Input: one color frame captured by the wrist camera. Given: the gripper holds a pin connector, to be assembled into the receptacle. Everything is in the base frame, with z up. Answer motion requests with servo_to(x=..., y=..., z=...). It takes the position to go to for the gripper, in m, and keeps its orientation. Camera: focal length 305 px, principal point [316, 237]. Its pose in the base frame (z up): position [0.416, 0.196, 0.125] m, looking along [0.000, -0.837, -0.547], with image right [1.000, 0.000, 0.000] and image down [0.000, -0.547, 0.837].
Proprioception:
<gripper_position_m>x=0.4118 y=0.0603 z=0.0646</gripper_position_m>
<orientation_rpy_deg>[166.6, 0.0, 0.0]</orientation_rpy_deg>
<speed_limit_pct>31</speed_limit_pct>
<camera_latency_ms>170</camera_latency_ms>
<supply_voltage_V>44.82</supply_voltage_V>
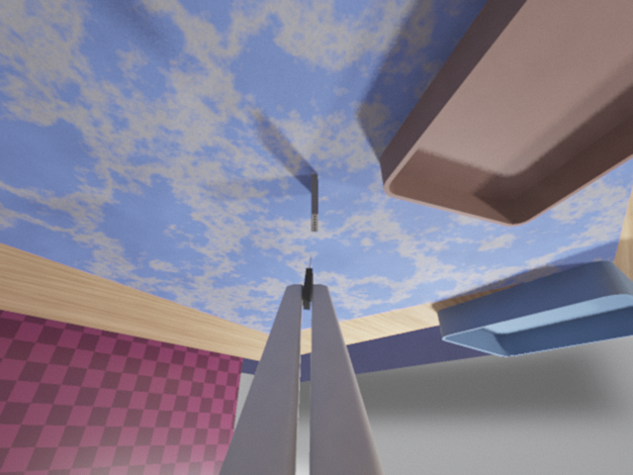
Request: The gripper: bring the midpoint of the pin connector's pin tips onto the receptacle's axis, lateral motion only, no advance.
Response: servo_to(x=0.4135, y=0.0642, z=0.0646)
